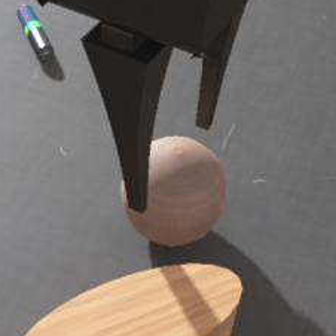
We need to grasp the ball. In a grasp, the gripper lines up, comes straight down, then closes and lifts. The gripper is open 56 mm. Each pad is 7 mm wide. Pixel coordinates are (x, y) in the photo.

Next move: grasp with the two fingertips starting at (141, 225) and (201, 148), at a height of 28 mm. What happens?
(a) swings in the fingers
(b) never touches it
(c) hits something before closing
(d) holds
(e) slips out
d
